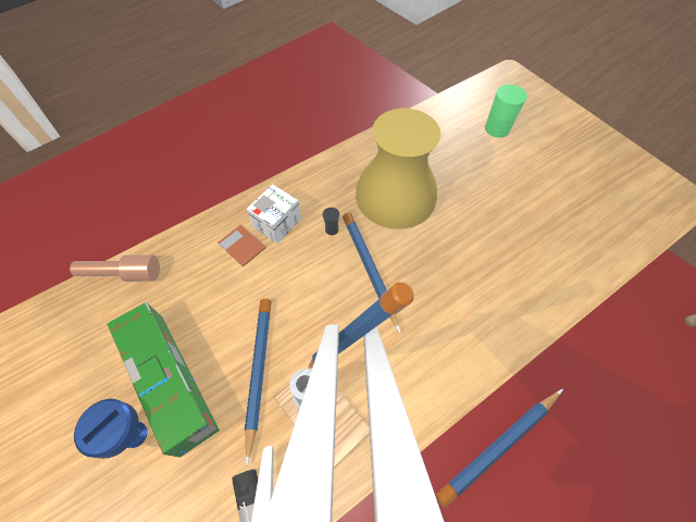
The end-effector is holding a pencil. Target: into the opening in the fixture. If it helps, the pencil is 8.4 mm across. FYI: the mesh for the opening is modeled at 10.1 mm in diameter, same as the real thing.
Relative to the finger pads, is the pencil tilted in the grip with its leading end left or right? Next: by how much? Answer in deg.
Left, 22°
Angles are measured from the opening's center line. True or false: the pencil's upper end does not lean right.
false
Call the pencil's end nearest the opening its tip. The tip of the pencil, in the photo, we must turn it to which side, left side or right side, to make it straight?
right
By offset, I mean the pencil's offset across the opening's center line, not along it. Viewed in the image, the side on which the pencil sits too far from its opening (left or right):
Right
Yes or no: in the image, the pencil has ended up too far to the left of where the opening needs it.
No
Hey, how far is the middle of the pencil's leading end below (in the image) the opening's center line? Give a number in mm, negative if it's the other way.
-6.4
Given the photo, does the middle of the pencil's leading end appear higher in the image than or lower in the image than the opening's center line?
Higher
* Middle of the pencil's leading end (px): (308, 367)
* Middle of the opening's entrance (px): (304, 384)
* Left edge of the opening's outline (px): (295, 384)
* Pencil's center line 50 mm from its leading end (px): (340, 342)
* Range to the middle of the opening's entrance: 24.0 cm
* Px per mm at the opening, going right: 1.7
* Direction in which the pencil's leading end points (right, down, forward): [-0.37, 0.45, 0.81]
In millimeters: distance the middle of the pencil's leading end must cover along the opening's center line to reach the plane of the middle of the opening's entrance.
Unclear when looking along the axis: probably 0 to 16 mm. A side view would settle it.
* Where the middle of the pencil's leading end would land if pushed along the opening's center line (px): (309, 372)
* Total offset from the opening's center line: 6.9 mm
